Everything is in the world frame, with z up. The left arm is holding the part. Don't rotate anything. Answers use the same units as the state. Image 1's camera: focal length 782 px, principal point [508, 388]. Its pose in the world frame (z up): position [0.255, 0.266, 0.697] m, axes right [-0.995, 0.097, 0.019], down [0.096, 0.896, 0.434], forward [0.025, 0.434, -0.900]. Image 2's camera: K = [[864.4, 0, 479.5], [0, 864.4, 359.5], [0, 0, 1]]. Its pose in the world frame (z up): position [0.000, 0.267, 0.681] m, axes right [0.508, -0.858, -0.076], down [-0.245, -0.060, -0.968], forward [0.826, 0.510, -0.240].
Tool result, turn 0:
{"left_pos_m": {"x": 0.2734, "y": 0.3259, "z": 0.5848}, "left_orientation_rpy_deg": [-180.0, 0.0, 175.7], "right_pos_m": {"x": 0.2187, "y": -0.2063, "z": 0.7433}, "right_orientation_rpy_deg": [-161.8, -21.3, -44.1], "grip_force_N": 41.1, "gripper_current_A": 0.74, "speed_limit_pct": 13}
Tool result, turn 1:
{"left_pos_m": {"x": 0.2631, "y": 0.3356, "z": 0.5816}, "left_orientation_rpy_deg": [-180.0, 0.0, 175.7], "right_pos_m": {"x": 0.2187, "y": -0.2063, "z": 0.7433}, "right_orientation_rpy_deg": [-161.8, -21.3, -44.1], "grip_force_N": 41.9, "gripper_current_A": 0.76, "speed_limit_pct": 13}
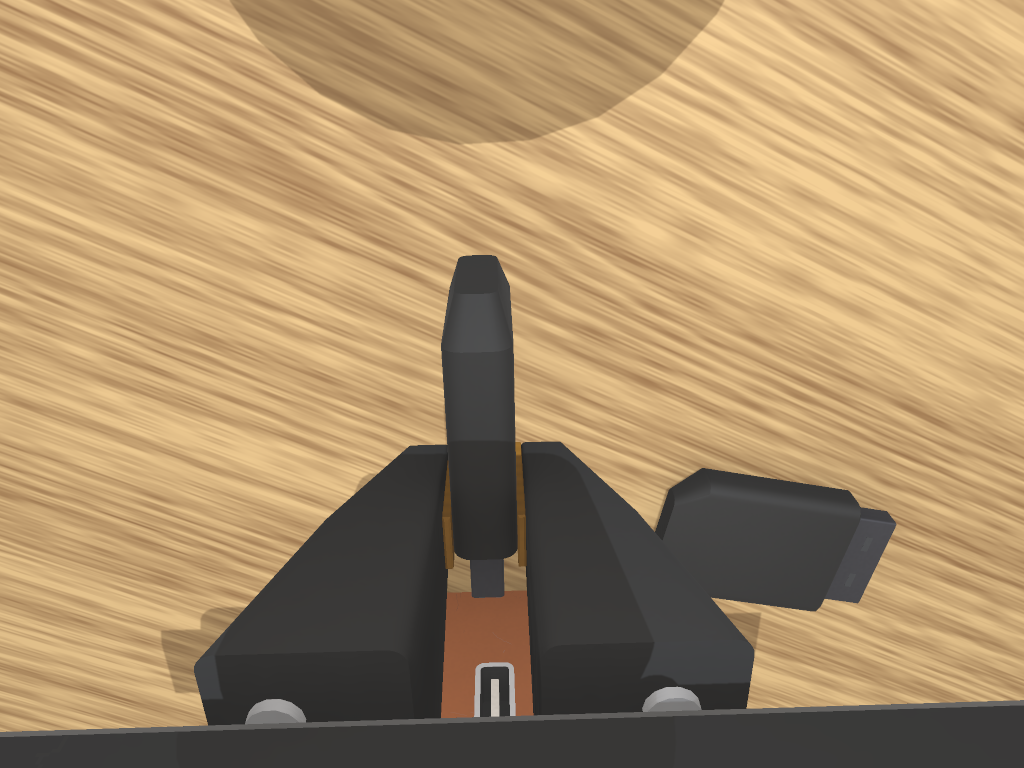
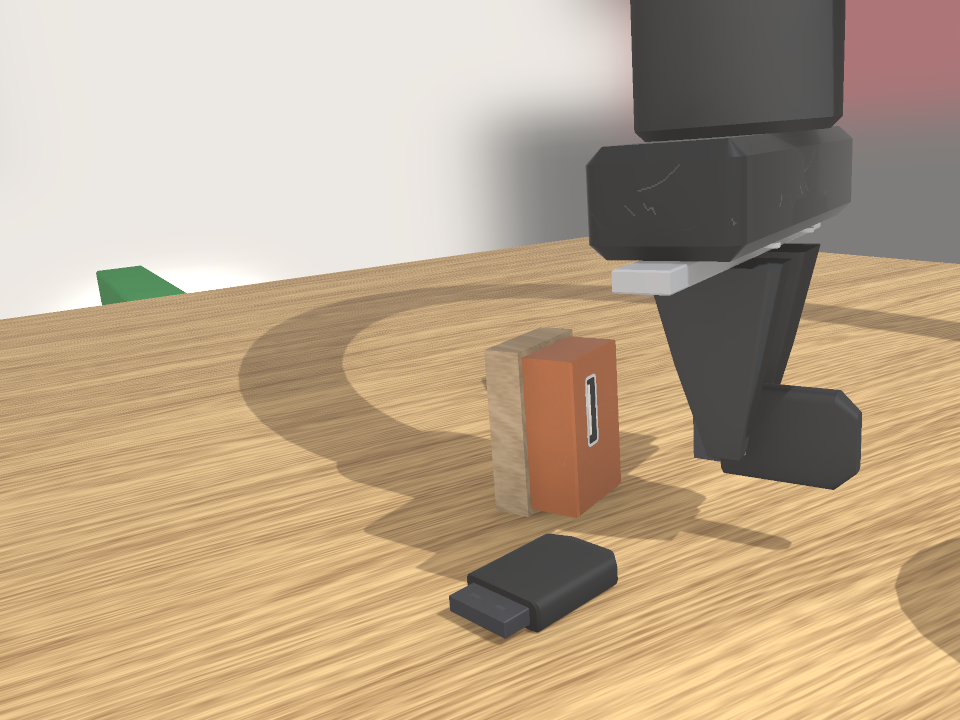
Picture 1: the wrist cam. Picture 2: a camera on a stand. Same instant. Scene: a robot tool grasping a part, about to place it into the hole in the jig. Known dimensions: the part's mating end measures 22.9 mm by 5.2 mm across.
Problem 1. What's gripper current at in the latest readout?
0.76 A
